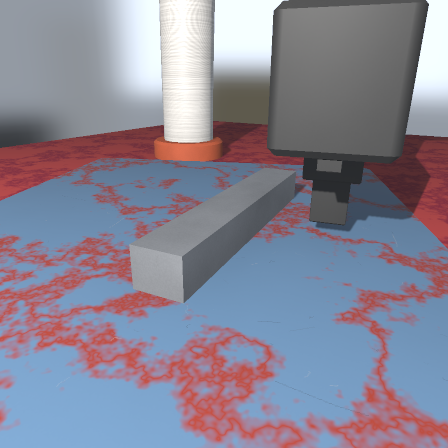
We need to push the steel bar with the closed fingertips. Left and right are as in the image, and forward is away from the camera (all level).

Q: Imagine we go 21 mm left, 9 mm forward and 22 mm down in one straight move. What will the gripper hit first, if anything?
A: The table
